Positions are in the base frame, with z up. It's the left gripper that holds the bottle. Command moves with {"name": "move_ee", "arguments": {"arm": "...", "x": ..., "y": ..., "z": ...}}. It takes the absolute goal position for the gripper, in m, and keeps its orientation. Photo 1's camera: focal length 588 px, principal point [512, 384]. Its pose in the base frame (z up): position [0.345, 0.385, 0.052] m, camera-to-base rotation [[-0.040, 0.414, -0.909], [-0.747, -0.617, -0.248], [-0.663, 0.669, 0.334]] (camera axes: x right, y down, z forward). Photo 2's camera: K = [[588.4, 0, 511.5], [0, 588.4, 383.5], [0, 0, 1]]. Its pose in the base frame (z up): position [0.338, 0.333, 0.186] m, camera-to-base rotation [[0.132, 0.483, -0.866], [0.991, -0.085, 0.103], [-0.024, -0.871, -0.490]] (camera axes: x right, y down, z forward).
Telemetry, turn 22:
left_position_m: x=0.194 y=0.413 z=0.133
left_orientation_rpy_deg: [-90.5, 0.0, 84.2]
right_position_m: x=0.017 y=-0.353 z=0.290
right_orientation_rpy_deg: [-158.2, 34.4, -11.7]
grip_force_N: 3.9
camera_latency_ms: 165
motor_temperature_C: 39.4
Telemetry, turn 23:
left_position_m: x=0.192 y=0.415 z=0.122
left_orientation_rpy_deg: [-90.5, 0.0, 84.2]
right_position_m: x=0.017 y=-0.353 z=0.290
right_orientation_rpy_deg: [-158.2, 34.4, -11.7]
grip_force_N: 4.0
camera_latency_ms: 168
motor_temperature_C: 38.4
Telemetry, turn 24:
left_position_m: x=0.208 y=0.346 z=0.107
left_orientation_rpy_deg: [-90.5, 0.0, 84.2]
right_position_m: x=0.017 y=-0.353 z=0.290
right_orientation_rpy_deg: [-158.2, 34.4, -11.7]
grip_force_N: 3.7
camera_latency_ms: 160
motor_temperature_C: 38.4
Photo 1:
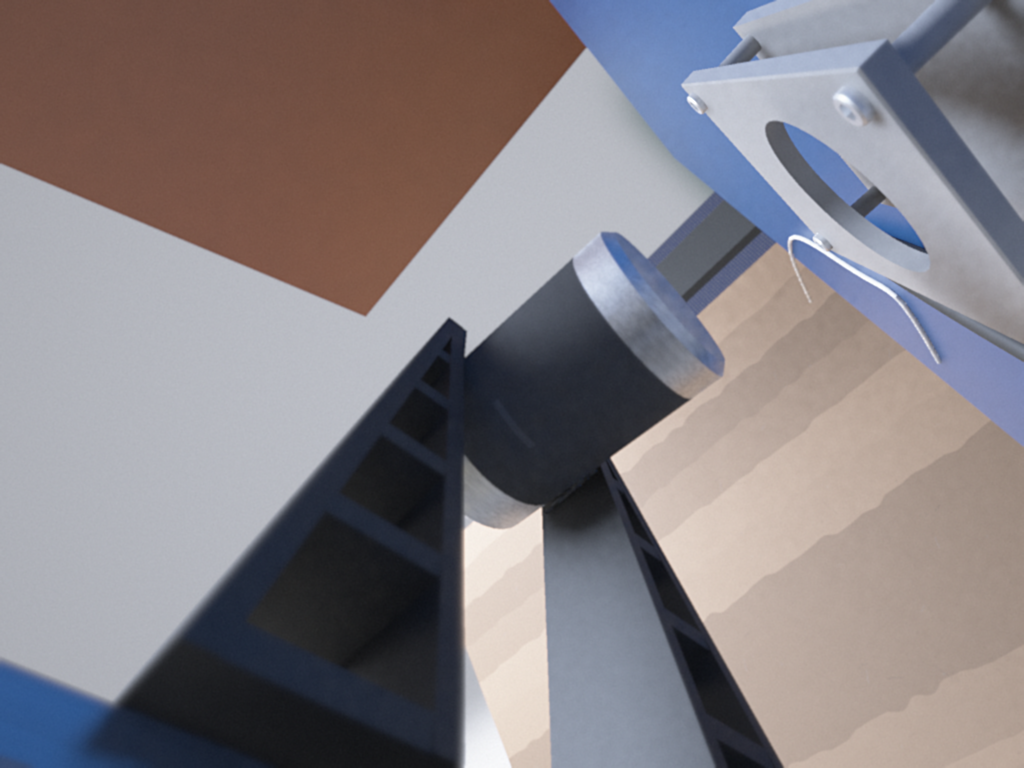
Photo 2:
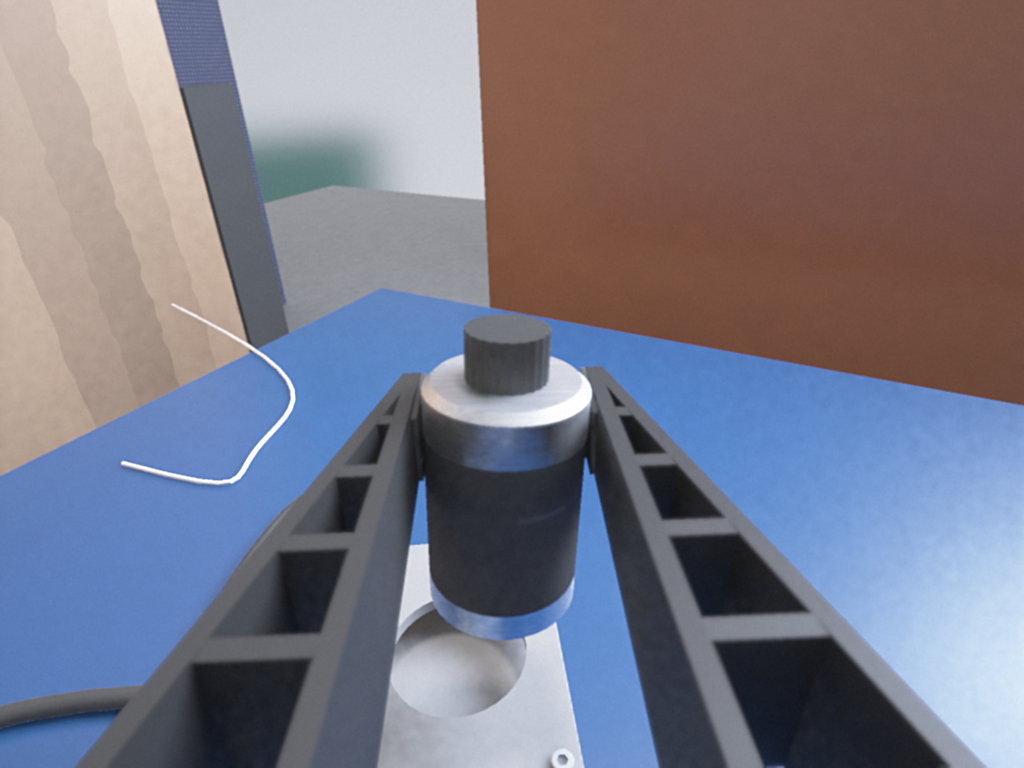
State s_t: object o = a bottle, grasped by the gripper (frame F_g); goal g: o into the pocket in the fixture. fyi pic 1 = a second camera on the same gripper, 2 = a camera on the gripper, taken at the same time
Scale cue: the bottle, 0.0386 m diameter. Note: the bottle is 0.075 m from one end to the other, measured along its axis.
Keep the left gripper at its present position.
{"name": "move_ee", "arguments": {"arm": "left", "x": 0.208, "y": 0.346, "z": 0.107}}
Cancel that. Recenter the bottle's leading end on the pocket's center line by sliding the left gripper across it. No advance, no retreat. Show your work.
Now at x=0.208 y=0.346 z=0.107
Move by x=-0.010 y=-0.014 z=0.000
x: 0.208 - 0.010 = 0.198
y: 0.346 - 0.014 = 0.332
z: 0.107 + 0.000 = 0.107
=> {"name": "move_ee", "arguments": {"arm": "left", "x": 0.198, "y": 0.332, "z": 0.107}}
